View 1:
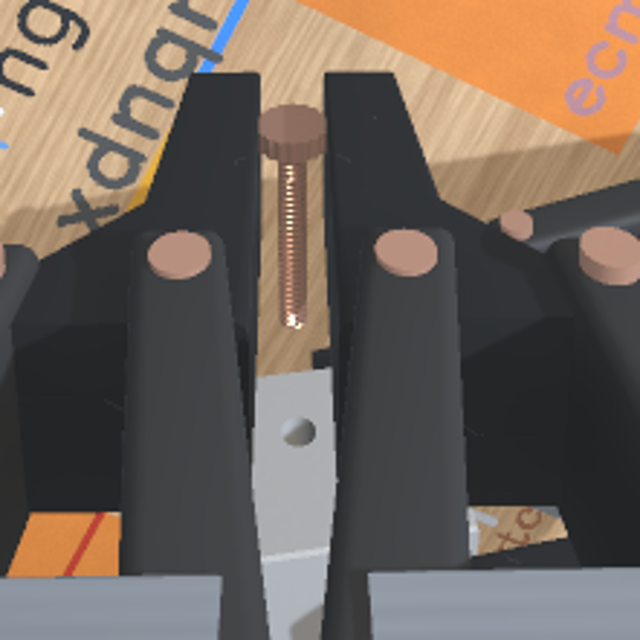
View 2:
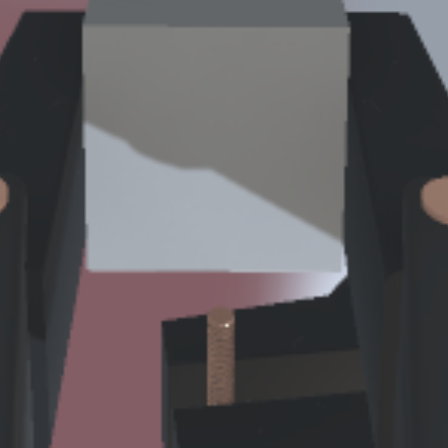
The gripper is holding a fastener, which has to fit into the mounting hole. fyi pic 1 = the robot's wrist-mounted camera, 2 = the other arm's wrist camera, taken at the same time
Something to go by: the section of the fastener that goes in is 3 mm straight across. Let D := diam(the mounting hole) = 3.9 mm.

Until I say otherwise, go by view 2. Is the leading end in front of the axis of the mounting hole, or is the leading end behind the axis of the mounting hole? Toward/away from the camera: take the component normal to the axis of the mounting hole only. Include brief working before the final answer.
View 2: leading end at (221, 315), mounting hole at (188, 172)
View 1: leading end at (293, 319), mounting hole at (298, 431)
Let g be the gap along the axis, d the offset away from view 2's camera, and s the offset to the right in view 2
s ≈ 3.6 mm
In view 2 it looks 14.8 mm out along the axis: 0.84 g - 0.54 d + 0.01 s = 14.8
In view 1 it looks -0.5 mm across the axis (right is positive): -0.99 d + 0.14 s = -0.5
Solving: g = 18.2 mm, d = 1.0 mm
Answer: Behind
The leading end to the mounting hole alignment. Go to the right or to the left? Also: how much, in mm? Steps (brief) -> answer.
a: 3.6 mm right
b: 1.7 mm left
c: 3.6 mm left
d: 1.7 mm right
Leading end at (221, 315), mounting hole at (188, 172)
Gap along the axis ≈ 18.1 mm
Pushed straight in, it lands at (222, 167)
Its miss has a component of 33.8 px to the right
Scale that way ≈ 9.46 px/mm
Offset = 33.8 / 9.46 = 3.6 mm
Answer: c
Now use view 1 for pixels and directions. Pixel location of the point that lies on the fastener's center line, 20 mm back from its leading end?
(292, 148)
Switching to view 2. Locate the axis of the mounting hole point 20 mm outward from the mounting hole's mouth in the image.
(188, 335)
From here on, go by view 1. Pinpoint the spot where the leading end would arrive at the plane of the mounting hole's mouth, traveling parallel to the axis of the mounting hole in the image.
(294, 460)
